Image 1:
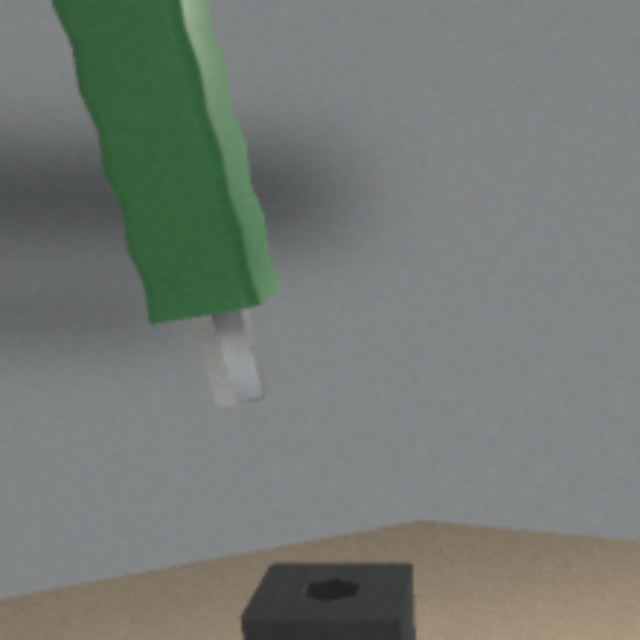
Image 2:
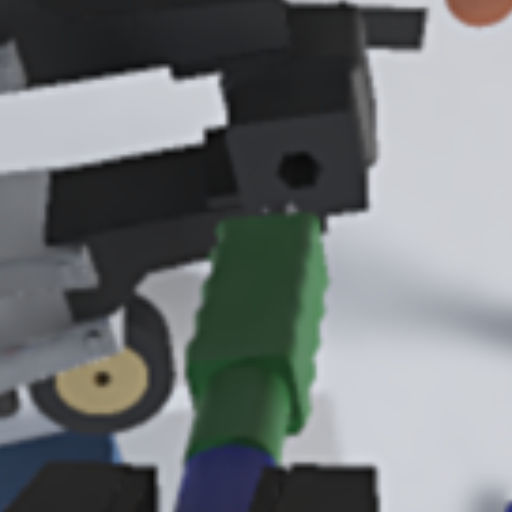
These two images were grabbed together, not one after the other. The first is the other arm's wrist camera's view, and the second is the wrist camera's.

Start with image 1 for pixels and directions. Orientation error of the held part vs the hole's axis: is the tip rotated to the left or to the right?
right
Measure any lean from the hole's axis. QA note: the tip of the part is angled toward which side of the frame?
Right
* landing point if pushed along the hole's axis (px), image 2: (284, 125)
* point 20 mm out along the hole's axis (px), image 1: (318, 417)
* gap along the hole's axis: 0.0222 m
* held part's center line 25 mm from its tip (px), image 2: (261, 320)
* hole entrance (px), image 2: (299, 170)
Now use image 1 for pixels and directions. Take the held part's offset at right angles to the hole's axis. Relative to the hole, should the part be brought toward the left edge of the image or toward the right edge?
It should be brought toward the right edge.
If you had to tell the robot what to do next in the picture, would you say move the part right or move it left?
I'd say move it right.
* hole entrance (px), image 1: (331, 589)
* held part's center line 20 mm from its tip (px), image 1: (188, 200)
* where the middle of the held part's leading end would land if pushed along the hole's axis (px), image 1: (263, 591)
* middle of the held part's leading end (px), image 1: (243, 398)
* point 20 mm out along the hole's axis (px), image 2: (297, 256)
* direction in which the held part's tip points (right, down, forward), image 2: [-0.01, -0.58, 0.81]
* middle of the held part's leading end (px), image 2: (281, 220)
